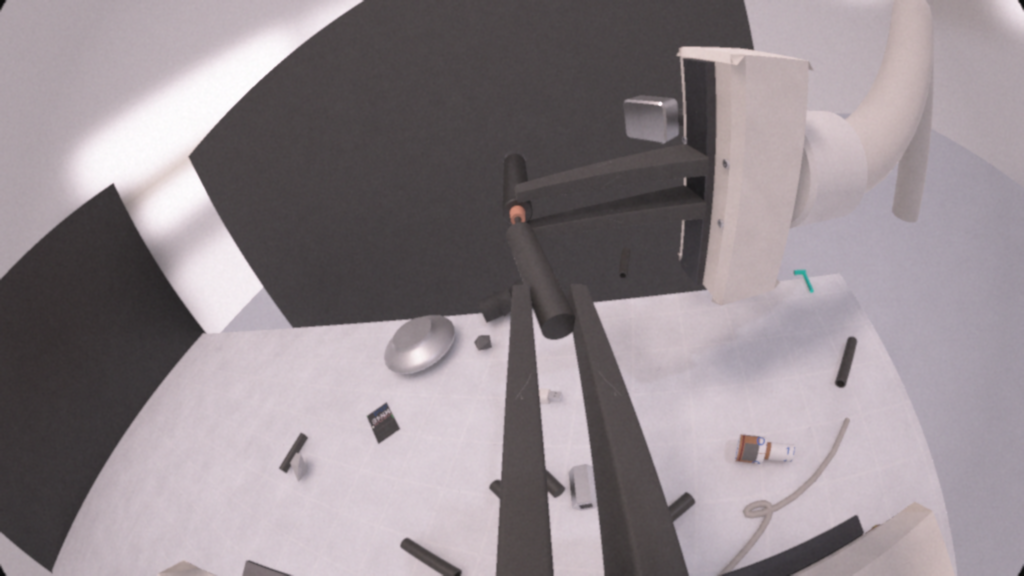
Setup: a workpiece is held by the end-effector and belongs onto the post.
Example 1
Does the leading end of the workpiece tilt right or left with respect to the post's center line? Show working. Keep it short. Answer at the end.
Leading end at (519, 233)
50 mm back along its center line: (552, 310)
If it were straight, that would be at (523, 306)
The difference has a component of 29.0 px right
At about 2.99 px/mm, that's 29.0 / 2.99 = 9.7 mm
Its back end leans asin(9.7 / 50) = 11° that way, so its leading end points left
So: Left
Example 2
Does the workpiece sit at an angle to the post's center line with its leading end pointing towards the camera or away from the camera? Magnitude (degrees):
Towards, 4°
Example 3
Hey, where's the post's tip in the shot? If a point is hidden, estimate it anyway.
(518, 224)
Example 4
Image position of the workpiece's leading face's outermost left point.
(506, 235)
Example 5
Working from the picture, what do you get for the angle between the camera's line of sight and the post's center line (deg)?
27°
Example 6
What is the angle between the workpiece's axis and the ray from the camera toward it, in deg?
34°
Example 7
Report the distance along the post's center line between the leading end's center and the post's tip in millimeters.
12.2 mm
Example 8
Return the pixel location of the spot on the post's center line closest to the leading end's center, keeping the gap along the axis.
(518, 237)
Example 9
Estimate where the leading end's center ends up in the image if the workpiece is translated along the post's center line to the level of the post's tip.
(518, 221)
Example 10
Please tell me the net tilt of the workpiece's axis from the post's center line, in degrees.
12°
